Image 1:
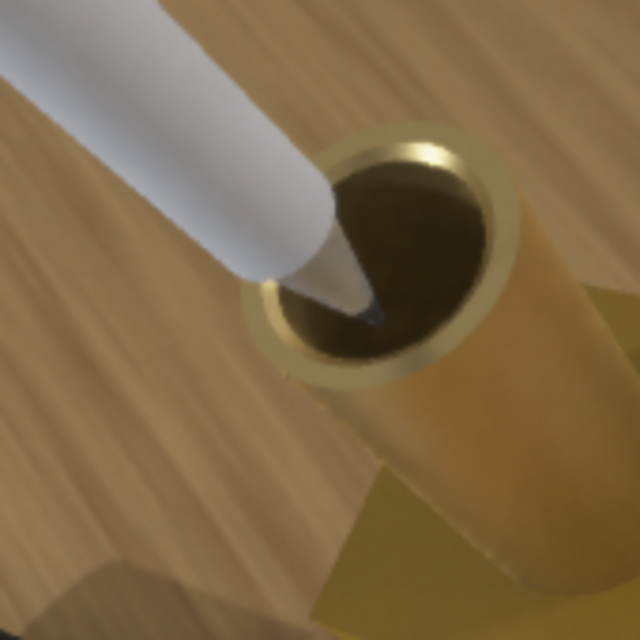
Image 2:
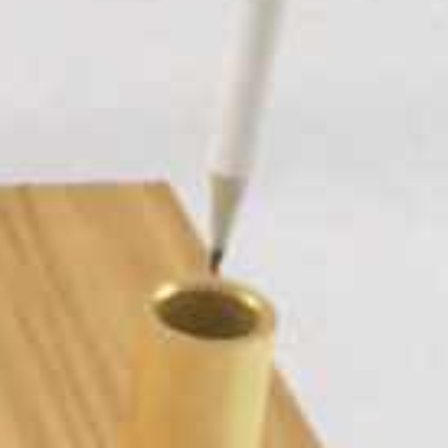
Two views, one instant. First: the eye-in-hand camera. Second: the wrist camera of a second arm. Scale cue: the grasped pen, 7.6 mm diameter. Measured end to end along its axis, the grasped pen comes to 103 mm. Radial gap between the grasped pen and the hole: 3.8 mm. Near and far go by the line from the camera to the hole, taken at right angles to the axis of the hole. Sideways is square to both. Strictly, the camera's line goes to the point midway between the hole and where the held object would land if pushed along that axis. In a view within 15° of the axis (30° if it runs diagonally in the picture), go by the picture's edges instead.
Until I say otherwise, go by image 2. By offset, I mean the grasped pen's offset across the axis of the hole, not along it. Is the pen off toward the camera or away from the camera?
away from the camera

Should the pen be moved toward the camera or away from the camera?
toward the camera

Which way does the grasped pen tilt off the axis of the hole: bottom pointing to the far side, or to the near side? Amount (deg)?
0°

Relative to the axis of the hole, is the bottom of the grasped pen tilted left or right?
left

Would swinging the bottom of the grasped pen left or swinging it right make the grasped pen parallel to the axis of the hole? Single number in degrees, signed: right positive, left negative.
+2

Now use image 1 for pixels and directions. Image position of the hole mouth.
x=373, y=254

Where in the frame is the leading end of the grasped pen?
x=379, y=320

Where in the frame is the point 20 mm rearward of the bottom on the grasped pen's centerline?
x=259, y=207

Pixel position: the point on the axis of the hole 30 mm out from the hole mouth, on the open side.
x=201, y=53

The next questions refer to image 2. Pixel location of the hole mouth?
x=208, y=309

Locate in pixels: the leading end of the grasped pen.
x=214, y=272

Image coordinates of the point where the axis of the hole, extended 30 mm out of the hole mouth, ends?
x=234, y=123

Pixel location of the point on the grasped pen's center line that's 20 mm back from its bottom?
x=236, y=151

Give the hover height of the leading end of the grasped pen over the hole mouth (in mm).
3 mm

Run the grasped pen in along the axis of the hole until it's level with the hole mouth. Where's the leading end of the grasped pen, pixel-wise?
x=212, y=288

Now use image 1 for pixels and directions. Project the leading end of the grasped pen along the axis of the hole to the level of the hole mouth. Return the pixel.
x=391, y=333

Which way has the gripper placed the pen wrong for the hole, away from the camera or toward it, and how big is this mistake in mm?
Toward the camera, 6 mm.
